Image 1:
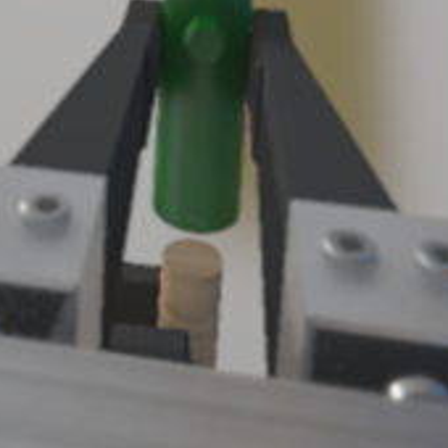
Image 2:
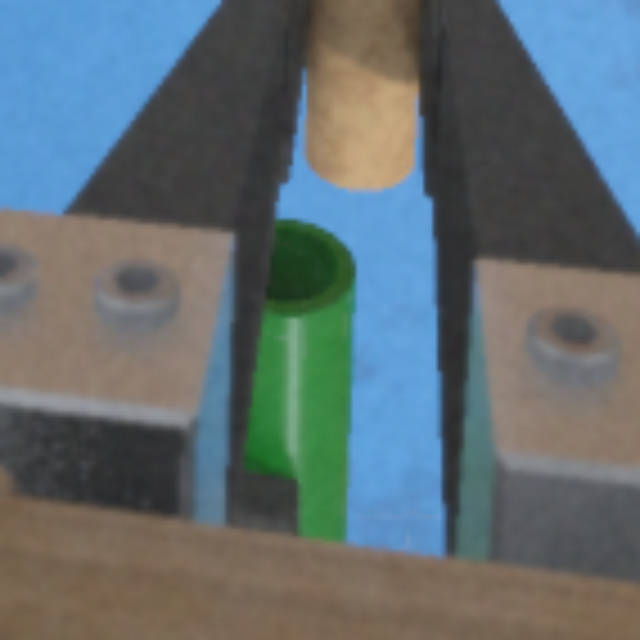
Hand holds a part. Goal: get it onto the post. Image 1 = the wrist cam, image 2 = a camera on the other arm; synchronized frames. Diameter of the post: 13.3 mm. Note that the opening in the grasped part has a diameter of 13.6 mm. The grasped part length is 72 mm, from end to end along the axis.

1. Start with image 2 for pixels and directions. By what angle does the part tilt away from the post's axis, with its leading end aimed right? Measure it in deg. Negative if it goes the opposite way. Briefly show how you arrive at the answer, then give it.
Leading end at (285, 263)
30 mm back along its center line: (283, 446)
If it were straight, that would be at (281, 446)
The difference has a component of 1.6 px right
At about 7.5 px/mm, that's 1.6 / 7.5 = 0.2 mm
Its back end leans asin(0.2 / 30) = 0° that way
Final answer: 0

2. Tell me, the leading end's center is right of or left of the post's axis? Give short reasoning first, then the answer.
Leading end at (285, 263), post at (359, 155)
Gap along the axis ≈ 17.8 mm
Pushed straight on, it lands at (287, 146)
Its miss has a component of 72.1 px left
Scale that way ≈ 8.21 px/mm
Offset = 72.1 / 8.21 = 8.8 mm
Final answer: Left
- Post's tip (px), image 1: (192, 257)
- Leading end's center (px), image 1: (195, 207)
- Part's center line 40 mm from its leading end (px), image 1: (206, 22)
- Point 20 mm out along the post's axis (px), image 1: (197, 174)
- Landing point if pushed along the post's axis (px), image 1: (191, 285)
